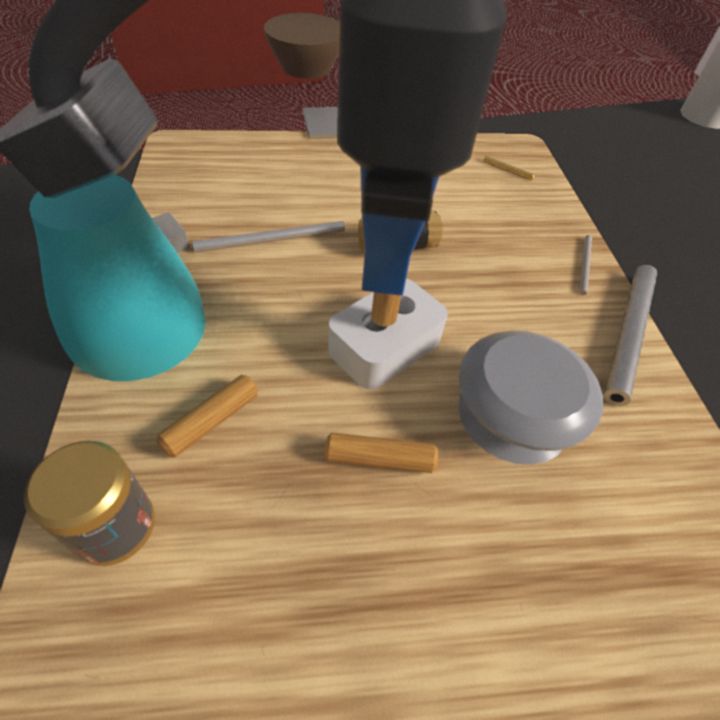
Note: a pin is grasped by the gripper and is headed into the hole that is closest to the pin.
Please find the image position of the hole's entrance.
[375, 321]

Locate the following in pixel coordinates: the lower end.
[383, 319]

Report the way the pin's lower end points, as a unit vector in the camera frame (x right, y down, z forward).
[-0.06, 0.62, 0.78]

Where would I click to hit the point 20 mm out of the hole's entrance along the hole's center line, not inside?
[379, 291]

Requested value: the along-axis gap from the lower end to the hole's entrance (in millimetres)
2.9

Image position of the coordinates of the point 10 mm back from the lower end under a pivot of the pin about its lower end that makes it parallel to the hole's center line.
[385, 304]

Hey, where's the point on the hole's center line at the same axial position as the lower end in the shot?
[376, 317]

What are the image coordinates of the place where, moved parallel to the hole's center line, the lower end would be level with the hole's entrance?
[382, 323]

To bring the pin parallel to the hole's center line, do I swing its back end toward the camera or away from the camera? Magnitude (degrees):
0 deg

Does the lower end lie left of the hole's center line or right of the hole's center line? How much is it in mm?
3.5 mm right

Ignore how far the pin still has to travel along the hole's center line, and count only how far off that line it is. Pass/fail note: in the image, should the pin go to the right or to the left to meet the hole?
To the left
